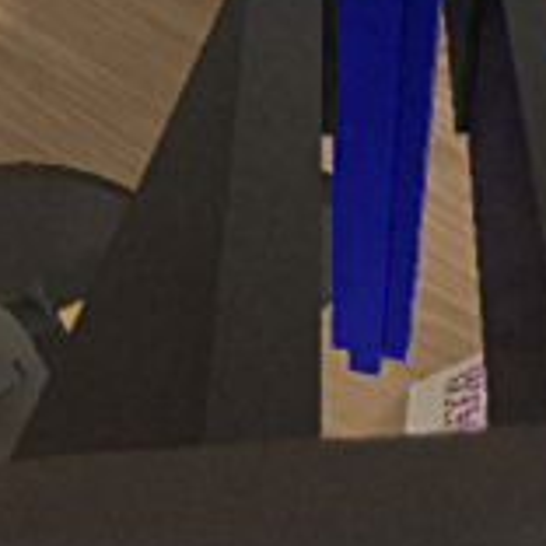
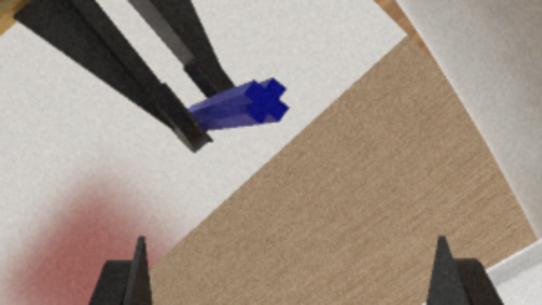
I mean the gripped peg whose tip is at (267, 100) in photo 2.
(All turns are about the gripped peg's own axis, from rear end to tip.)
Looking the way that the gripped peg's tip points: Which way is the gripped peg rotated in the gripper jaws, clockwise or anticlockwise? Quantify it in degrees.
13° clockwise
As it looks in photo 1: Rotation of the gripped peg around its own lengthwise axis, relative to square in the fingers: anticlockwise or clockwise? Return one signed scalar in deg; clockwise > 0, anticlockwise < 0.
13
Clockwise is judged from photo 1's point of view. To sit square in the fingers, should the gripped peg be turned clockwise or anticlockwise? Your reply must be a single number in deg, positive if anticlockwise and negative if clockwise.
13
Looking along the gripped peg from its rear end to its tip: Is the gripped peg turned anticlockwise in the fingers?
no
